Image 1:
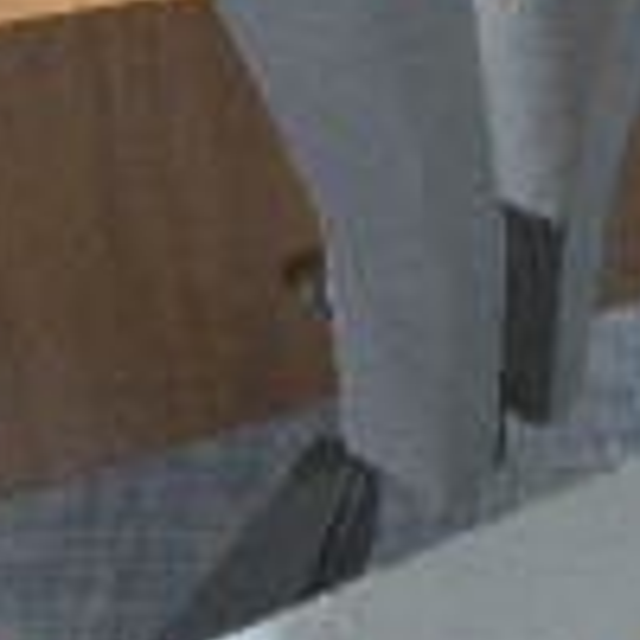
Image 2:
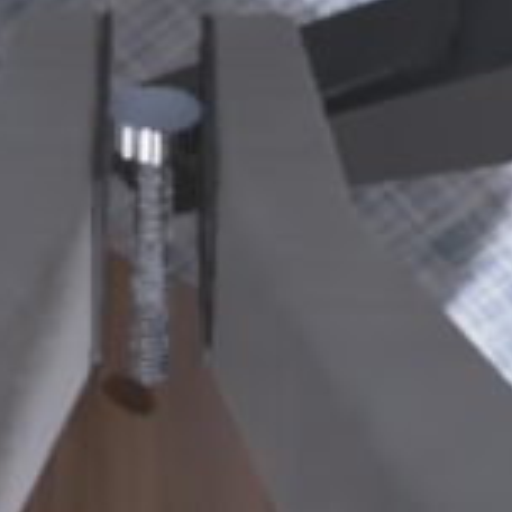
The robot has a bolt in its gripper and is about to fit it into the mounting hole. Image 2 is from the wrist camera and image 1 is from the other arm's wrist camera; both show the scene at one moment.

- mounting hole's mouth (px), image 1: (304, 271)
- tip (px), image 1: (304, 285)
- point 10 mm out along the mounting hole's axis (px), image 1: (341, 326)
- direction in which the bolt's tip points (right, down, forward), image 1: [-0.83, -0.40, 0.39]
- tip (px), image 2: (148, 374)
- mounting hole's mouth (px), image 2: (131, 390)
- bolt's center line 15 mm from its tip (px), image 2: (152, 209)
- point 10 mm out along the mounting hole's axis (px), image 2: (188, 294)
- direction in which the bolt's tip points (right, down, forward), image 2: [-0.02, 0.95, 0.32]
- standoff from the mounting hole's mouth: 2 mm
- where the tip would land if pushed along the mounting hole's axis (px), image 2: (139, 390)
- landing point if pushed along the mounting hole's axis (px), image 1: (297, 276)
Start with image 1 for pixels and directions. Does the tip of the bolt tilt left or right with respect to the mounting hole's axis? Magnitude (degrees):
23 degrees left
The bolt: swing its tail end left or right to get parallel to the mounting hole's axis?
left
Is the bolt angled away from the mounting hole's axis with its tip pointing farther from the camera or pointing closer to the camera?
closer
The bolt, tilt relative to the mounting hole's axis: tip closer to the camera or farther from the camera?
closer
